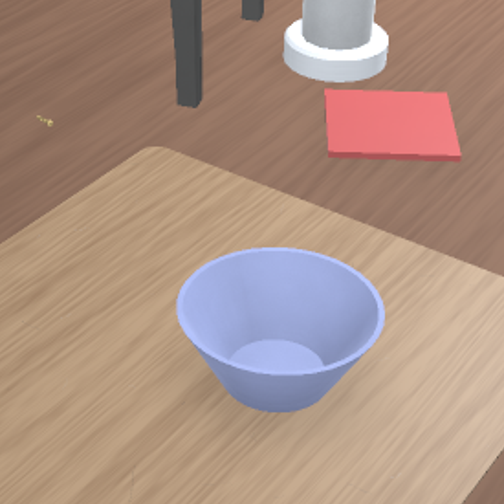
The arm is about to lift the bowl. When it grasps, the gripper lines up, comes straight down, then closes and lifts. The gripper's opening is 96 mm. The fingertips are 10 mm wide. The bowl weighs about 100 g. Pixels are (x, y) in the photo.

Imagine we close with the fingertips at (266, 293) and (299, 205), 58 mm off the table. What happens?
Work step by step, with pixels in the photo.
Way in: clear.
Between the pads: nothing. They close 5 mm short of it.
Answer: The fingers miss it, and close on air.
